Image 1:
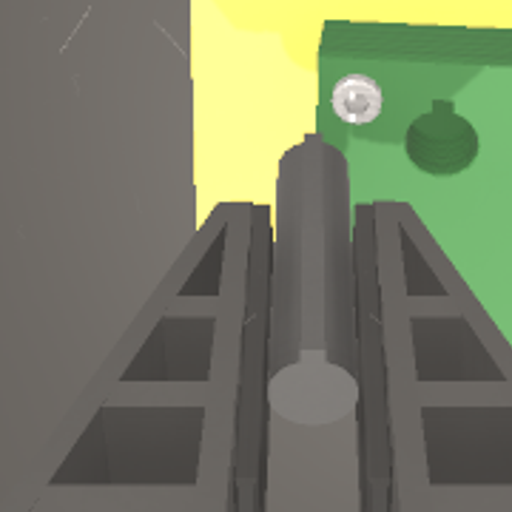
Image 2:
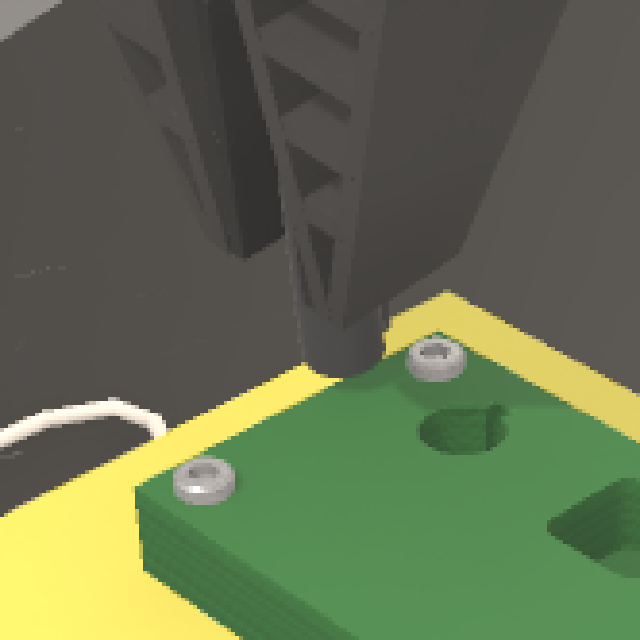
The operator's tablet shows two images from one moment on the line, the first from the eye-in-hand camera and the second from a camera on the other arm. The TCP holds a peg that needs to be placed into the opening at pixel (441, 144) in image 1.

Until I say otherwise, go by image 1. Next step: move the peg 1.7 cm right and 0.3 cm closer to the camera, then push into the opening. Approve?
Not yet. Tilt the peg's back end 5.7° left and 7.8° closer to the camera, pivoting on its tip. Then make that move, and push it straight in.
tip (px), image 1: (312, 169)
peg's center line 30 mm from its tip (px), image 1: (312, 363)
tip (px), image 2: (343, 349)
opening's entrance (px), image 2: (462, 428)
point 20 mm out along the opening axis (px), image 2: (459, 274)
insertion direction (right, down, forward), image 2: [0.00, 0.78, 0.62]
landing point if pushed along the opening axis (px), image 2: (344, 377)
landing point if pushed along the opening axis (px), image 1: (315, 153)
